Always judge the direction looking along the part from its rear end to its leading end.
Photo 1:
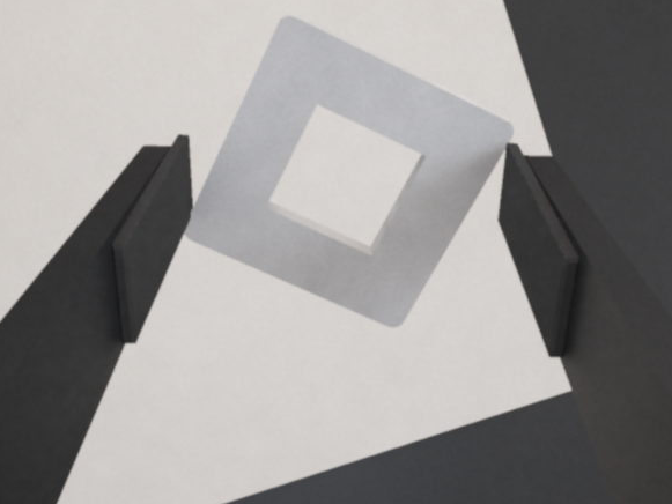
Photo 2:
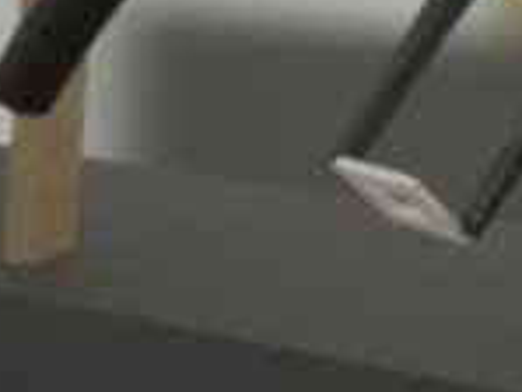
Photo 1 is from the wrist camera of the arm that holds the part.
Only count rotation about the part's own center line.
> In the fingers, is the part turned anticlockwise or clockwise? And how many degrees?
clockwise, 25 degrees
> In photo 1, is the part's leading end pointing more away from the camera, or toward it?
away
